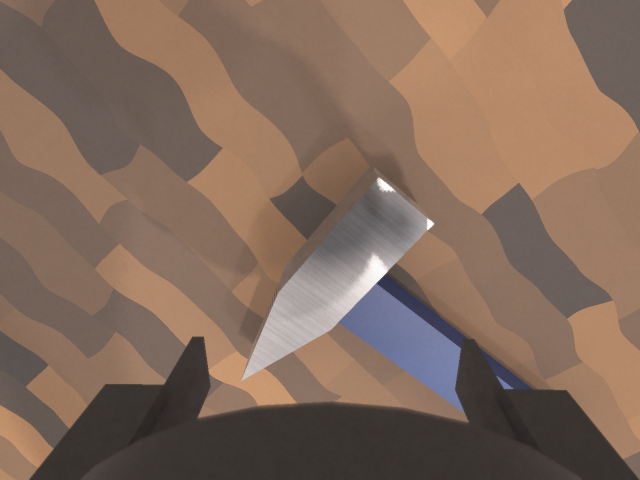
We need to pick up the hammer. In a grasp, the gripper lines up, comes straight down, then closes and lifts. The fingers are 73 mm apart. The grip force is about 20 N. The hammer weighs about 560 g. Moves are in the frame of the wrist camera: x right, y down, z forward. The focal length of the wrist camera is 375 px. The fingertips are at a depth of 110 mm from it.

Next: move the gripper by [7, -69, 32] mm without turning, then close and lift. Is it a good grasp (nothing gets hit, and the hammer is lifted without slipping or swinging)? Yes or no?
No

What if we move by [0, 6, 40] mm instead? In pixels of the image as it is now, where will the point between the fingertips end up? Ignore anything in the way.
[328, 345]

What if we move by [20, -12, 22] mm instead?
[387, 308]

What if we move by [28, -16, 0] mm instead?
[425, 308]

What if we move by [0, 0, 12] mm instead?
[329, 350]

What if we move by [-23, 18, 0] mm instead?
[253, 422]

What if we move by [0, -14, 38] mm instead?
[328, 294]

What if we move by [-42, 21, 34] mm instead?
[218, 387]
